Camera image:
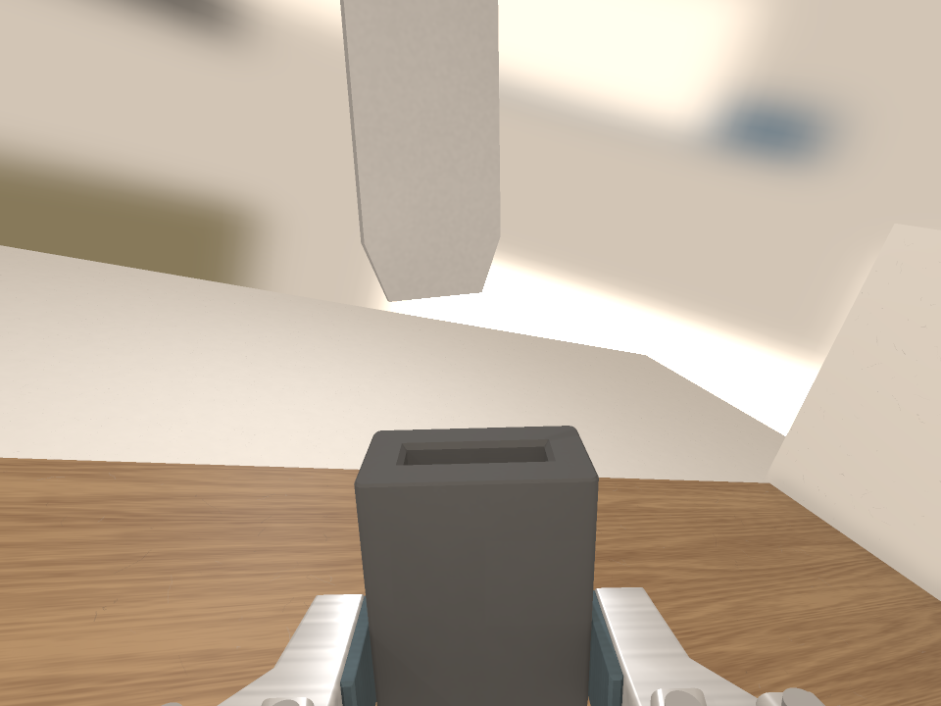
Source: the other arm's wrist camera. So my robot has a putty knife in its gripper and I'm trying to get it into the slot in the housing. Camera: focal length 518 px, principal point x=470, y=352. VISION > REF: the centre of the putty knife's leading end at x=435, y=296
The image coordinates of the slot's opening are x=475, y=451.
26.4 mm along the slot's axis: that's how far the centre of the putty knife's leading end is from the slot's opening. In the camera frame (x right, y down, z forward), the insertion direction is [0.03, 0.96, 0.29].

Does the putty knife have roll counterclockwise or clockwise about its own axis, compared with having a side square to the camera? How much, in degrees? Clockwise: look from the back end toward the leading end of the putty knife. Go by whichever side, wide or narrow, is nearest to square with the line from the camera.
Counterclockwise, 18.6 degrees
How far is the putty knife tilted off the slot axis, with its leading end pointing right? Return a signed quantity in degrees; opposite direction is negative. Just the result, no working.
0.0
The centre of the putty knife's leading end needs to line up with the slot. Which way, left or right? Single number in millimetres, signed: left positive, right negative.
-5.1
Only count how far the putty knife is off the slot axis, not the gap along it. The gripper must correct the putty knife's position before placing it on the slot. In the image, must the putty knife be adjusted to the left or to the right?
To the right
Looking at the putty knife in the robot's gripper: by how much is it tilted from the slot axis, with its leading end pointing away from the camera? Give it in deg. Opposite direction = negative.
0.0
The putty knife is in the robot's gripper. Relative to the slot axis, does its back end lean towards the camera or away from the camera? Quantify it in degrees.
0.0 degrees
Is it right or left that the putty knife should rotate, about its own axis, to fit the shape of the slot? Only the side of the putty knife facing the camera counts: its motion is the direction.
Left
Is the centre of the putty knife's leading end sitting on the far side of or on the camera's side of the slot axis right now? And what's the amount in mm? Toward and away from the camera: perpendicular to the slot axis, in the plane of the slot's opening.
Camera's side, 3.3 mm
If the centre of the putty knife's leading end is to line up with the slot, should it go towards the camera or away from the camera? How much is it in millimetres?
Away, 3.3 mm
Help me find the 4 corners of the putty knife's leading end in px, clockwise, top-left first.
x=387, y=300, x=478, y=291, x=481, y=292, x=389, y=302
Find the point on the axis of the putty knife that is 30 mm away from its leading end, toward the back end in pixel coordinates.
x=424, y=60
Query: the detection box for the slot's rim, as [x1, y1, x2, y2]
[402, 441, 549, 462]
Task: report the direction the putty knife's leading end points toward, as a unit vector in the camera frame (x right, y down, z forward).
[0.03, 0.96, 0.29]
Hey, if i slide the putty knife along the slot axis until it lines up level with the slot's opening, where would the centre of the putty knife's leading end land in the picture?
x=443, y=462
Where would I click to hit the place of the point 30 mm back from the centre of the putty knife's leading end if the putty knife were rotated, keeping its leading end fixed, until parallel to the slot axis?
x=424, y=60
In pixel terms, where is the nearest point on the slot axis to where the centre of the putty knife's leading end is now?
x=471, y=291
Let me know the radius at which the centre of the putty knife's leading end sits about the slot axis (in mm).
6.1 mm
